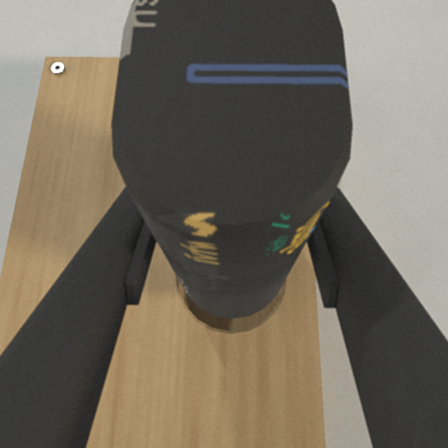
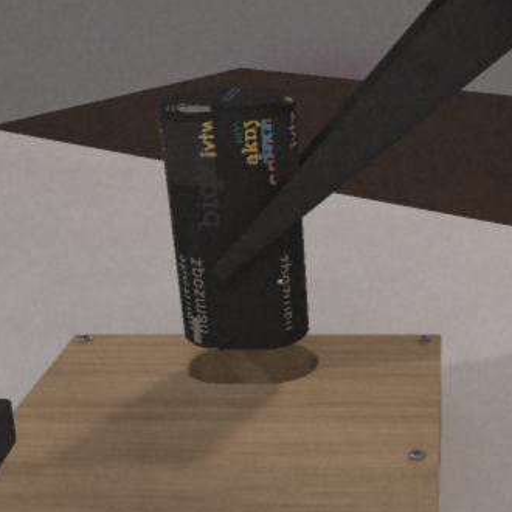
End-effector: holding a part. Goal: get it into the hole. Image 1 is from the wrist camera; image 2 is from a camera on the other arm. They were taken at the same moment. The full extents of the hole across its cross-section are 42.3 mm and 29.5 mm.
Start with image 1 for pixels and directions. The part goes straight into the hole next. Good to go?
Yes. It's lined up and straight, so slide it straight in.
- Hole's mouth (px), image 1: (231, 252)
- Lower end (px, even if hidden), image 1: (232, 240)
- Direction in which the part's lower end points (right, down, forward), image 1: [0.01, 0.39, 0.92]
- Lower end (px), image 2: (247, 333)
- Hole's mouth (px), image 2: (252, 363)
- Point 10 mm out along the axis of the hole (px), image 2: (249, 334)
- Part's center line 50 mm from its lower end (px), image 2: (233, 180)
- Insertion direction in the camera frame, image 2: [0.04, 0.89, 0.45]
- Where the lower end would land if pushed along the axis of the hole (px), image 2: (250, 362)
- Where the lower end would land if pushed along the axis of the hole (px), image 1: (232, 249)
